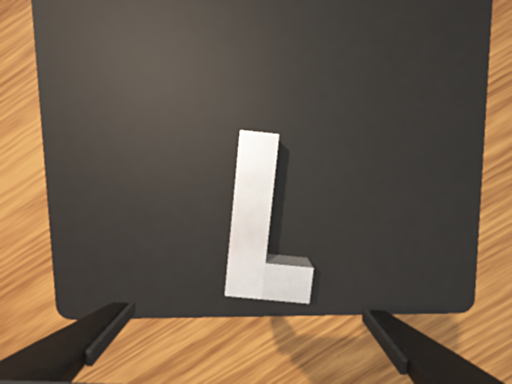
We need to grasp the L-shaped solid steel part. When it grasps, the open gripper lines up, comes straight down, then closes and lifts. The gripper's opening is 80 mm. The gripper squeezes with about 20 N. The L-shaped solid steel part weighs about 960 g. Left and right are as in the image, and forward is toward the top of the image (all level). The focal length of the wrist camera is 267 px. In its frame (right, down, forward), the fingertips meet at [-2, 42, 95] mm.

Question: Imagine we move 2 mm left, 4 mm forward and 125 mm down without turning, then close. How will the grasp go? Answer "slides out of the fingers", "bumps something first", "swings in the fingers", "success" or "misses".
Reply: success
